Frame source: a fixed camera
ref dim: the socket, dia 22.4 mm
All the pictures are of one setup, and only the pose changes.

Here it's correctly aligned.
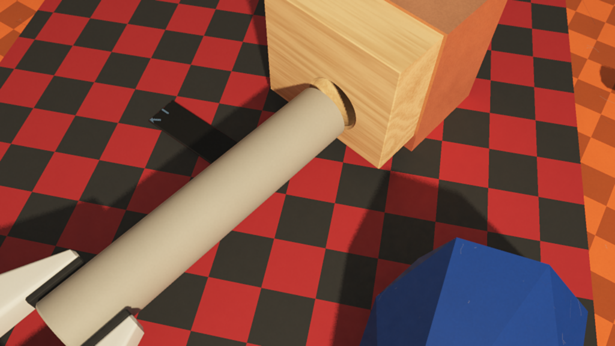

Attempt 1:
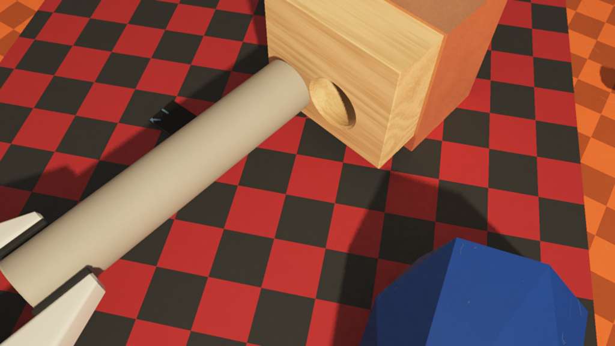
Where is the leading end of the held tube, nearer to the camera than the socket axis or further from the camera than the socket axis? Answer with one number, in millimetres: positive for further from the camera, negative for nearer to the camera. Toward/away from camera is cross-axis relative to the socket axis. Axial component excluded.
6.7
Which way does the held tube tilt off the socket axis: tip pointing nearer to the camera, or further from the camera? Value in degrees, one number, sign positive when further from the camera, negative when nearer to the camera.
-0.1
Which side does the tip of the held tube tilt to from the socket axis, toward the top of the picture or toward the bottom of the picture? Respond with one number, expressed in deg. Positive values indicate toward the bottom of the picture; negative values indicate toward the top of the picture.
0.1
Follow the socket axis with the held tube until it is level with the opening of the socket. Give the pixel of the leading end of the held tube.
(299, 76)

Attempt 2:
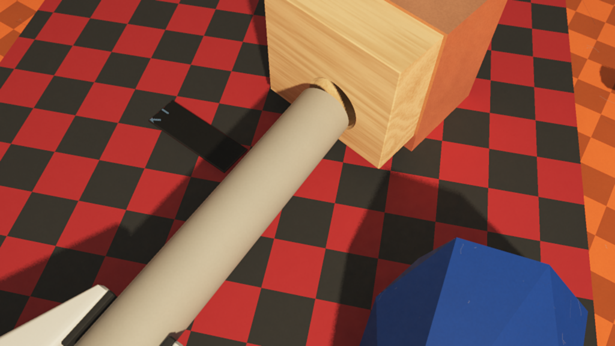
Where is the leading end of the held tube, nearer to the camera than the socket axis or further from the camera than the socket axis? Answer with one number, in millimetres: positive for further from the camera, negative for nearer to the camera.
-0.1
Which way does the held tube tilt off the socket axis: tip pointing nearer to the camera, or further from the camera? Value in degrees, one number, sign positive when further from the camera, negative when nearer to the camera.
4.5
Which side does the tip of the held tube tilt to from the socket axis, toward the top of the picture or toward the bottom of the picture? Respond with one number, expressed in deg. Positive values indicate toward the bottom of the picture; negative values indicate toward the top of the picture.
-8.1
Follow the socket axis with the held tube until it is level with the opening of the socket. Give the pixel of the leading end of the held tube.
(332, 104)

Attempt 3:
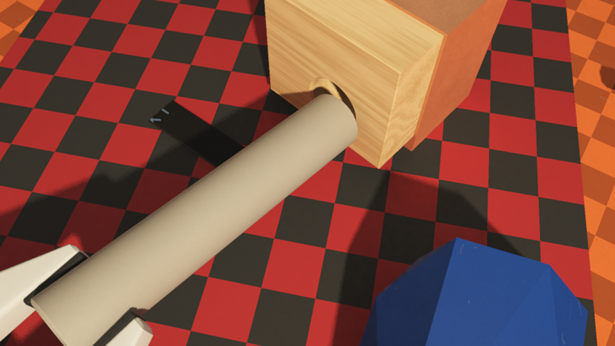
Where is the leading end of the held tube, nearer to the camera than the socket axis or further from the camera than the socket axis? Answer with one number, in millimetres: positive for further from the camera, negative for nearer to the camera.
-3.3
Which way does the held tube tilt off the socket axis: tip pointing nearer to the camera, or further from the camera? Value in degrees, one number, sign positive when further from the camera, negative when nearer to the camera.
7.7
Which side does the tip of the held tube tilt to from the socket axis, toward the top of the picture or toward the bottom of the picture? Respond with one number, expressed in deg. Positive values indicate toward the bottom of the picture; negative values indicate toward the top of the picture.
2.8
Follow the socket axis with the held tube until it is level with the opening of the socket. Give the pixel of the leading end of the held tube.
(344, 111)

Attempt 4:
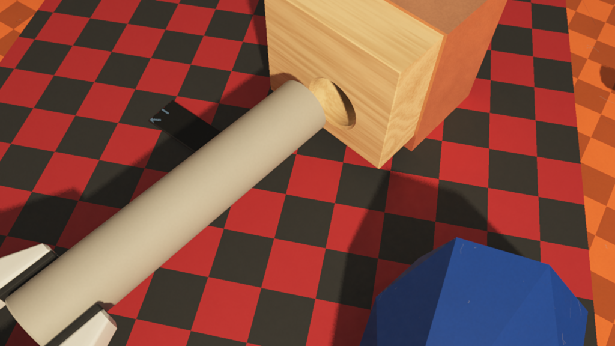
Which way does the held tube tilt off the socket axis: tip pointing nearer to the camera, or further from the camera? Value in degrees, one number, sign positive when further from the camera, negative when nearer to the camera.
0.0
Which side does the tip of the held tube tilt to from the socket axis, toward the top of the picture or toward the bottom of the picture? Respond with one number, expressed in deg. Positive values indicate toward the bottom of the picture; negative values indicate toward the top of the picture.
0.0
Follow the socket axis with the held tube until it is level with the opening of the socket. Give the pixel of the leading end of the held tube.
(321, 90)

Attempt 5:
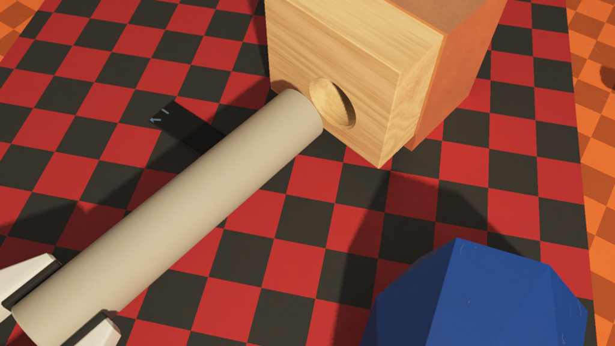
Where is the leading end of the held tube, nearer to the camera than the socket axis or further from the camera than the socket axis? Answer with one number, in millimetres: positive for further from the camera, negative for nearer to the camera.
3.4
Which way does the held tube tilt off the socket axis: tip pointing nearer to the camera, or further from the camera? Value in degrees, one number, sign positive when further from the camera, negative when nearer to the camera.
0.4
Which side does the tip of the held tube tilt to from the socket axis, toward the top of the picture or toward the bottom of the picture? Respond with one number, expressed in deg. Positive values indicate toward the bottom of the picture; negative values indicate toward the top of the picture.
-0.6
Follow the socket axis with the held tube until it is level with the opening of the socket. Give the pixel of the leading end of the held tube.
(320, 97)

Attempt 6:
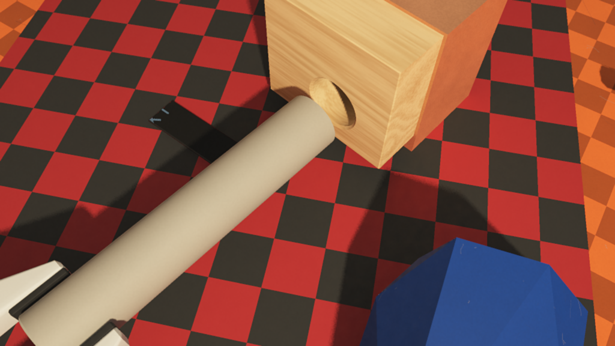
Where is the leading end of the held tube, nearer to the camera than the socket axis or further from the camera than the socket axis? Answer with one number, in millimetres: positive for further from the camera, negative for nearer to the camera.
0.1
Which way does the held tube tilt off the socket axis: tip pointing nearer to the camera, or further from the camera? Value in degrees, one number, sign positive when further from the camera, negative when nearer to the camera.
0.2
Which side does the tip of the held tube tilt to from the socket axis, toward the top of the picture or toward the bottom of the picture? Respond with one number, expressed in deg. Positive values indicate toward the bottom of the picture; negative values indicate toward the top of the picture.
0.1
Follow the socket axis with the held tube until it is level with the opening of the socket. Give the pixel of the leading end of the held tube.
(332, 104)
